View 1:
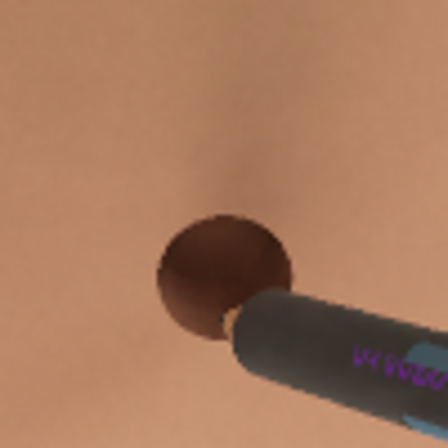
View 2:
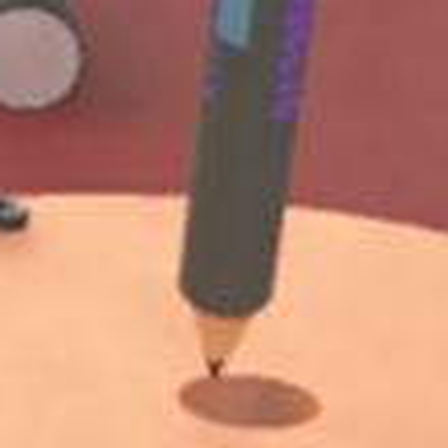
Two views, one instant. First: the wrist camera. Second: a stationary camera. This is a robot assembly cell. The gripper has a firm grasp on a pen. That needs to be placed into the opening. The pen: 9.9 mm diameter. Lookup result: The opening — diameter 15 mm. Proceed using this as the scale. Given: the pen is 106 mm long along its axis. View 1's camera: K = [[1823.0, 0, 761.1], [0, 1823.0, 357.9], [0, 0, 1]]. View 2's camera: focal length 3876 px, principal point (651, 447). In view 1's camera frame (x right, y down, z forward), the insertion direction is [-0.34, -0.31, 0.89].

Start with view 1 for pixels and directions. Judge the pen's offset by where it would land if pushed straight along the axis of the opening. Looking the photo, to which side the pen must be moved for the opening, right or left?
Right
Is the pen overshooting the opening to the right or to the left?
left
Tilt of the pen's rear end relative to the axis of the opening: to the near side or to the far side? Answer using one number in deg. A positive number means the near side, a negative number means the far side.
3
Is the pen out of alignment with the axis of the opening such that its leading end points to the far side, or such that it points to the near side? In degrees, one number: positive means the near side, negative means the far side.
-3
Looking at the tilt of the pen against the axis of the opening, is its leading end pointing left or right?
left
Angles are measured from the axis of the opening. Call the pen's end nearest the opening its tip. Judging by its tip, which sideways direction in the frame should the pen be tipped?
Right
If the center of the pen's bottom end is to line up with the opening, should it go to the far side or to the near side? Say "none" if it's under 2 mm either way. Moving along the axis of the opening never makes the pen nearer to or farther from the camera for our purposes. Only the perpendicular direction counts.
near side
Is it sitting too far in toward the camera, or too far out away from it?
Too far out away from it
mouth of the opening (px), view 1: (225, 278)
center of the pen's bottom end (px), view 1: (222, 318)
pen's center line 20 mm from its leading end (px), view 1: (304, 343)
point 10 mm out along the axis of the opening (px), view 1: (233, 303)
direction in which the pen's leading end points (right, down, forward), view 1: [-0.66, -0.15, 0.74]
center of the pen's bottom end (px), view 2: (214, 374)
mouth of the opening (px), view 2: (249, 401)
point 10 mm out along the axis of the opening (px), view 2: (257, 312)
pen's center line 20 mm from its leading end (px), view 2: (232, 232)
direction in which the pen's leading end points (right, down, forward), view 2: [-0.17, 0.70, 0.69]
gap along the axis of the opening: 2.0 mm
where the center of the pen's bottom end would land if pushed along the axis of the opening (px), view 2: (212, 392)
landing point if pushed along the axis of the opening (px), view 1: (221, 313)
